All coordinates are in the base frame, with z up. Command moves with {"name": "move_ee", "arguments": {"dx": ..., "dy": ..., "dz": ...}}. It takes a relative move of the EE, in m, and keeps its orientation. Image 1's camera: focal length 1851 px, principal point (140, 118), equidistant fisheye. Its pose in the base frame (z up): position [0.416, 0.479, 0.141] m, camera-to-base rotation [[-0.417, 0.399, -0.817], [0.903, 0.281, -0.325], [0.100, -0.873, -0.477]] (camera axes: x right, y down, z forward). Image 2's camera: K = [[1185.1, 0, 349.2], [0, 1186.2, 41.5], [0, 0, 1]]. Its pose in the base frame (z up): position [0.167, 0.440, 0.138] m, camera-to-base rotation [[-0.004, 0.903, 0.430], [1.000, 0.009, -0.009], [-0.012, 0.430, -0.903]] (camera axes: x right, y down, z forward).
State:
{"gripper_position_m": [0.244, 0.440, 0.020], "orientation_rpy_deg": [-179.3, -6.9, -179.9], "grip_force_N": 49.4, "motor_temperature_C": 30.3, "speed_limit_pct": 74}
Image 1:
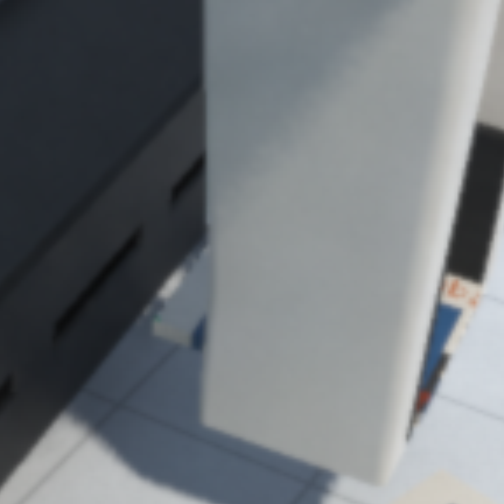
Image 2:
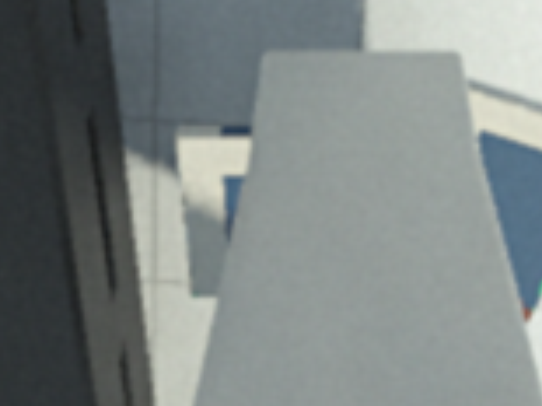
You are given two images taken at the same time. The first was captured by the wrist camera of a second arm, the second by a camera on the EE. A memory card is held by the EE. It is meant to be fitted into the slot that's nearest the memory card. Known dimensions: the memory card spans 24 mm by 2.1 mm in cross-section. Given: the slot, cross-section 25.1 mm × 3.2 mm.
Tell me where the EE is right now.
[0.244, 0.440, 0.020]
